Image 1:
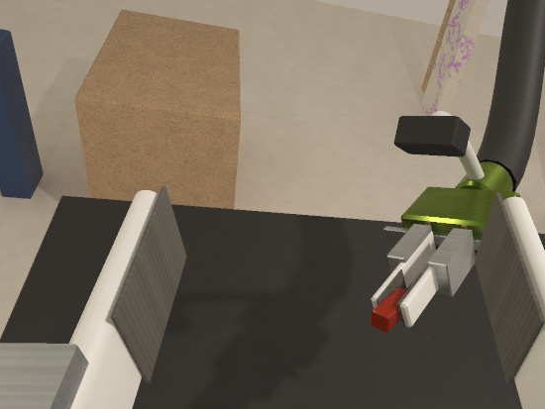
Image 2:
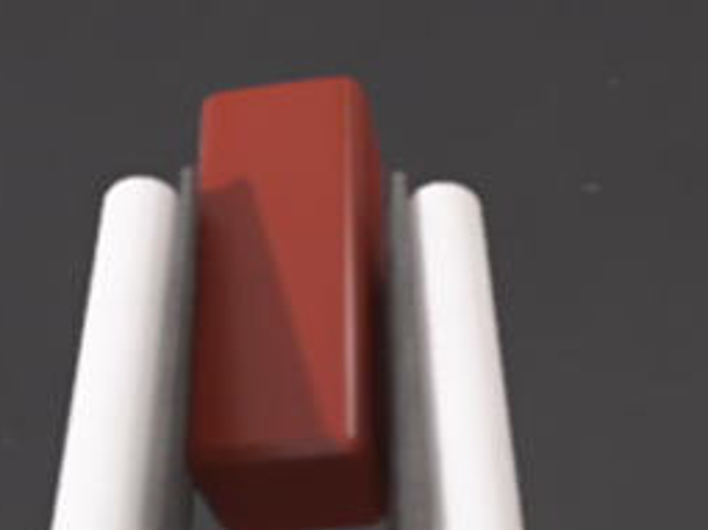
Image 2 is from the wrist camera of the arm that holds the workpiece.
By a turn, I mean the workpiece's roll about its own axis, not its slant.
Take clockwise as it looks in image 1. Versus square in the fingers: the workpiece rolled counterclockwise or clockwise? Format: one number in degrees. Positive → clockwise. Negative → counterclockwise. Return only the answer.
12
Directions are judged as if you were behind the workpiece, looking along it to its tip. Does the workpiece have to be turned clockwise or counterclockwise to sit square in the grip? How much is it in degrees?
12 degrees clockwise
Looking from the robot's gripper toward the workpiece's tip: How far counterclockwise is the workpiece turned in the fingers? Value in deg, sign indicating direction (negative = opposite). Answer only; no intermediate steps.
12
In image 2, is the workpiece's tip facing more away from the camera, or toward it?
away
